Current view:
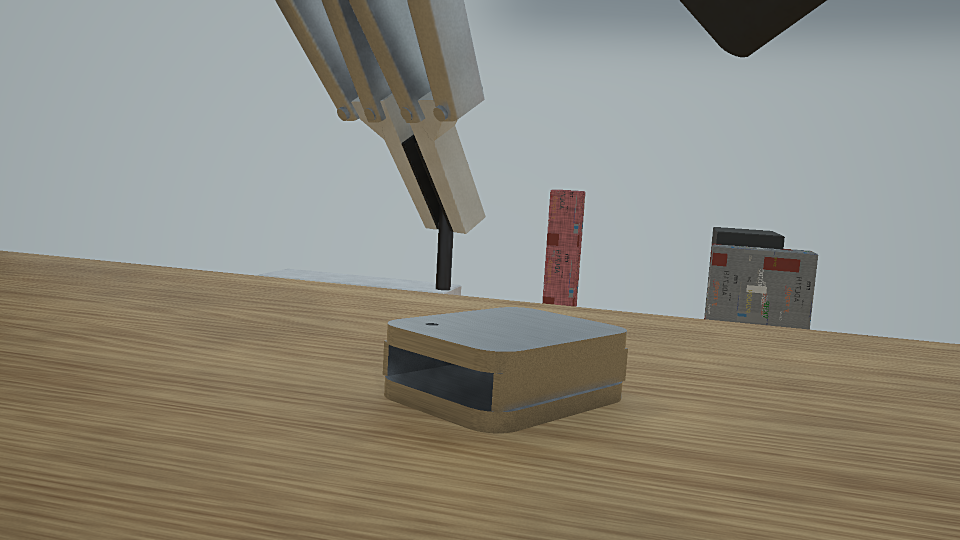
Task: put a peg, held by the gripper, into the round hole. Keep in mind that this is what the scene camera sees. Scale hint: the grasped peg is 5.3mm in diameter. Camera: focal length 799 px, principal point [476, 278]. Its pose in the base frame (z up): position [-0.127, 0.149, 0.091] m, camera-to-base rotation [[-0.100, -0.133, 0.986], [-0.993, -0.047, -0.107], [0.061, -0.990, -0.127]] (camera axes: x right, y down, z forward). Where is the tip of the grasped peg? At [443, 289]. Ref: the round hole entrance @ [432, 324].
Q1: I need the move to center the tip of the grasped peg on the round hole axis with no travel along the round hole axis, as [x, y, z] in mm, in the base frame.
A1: [46.2, 0.6, 0.0]
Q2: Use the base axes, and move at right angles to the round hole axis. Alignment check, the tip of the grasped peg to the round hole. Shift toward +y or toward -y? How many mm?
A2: +y, 1 mm
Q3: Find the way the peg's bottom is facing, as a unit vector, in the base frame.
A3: [-0.01, -0.01, -1.00]
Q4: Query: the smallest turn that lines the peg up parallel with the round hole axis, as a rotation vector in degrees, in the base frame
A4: [0, 0, 0]
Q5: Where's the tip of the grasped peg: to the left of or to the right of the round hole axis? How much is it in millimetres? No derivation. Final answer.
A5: Right, 3 mm
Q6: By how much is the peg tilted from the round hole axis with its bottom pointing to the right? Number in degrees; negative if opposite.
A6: 0
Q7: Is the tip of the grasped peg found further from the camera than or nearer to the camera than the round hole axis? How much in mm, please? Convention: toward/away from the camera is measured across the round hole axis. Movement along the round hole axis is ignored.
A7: Nearer, 46 mm
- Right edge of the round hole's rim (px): [438, 324]
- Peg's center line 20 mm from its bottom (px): [445, 231]
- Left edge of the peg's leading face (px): [435, 288]
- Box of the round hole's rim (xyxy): [425, 323, 438, 325]
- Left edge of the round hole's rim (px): [425, 324]
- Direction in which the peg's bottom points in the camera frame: [-0.05, 0.99, 0.12]
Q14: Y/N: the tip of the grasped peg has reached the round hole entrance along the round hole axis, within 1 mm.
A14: No
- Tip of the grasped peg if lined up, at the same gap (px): [434, 272]
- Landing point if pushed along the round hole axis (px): [439, 349]
